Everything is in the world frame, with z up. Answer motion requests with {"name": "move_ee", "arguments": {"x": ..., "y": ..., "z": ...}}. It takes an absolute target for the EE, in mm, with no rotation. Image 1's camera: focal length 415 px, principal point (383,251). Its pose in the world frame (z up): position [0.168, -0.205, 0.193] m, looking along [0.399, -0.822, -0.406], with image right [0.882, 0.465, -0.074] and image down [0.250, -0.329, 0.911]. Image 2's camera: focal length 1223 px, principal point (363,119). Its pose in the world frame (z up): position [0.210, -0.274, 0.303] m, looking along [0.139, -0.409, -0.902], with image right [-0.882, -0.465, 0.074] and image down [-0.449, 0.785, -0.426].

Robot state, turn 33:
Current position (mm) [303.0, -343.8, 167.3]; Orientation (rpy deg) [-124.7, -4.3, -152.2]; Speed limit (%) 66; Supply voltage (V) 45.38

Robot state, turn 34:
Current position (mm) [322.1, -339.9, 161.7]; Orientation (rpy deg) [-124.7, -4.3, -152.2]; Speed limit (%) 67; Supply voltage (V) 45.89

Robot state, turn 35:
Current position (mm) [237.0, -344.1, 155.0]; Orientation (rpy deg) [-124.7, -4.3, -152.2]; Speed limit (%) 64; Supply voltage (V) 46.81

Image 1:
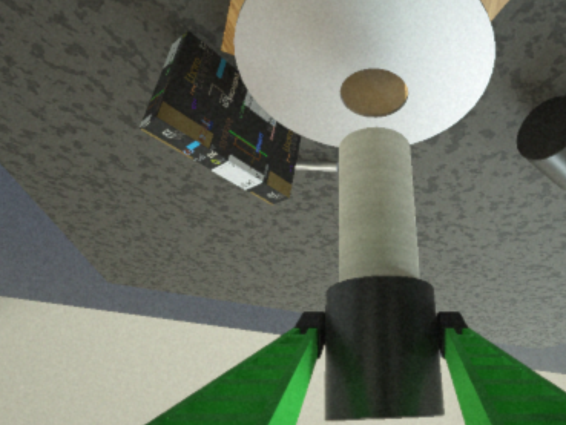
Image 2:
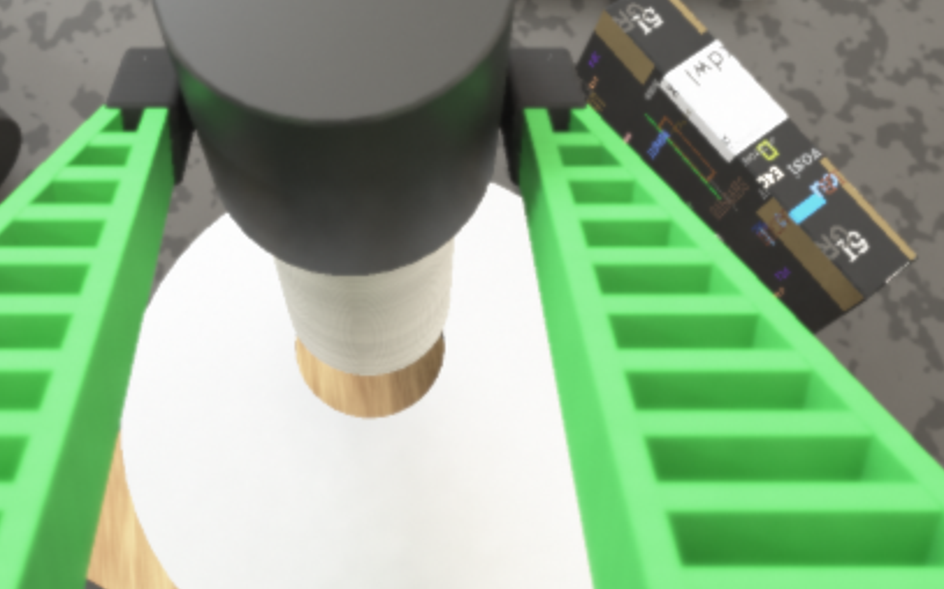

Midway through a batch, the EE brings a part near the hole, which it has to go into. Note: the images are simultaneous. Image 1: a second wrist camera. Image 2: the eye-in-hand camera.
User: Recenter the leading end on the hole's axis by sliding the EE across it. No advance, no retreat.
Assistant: {"name": "move_ee", "arguments": {"x": 237.0, "y": -344.3, "z": 155.0}}
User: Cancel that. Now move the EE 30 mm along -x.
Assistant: {"name": "move_ee", "arguments": {"x": 207.0, "y": -344.1, "z": 155.0}}
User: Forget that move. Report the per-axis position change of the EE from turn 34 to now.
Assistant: [-85.1, -4.2, -6.7]
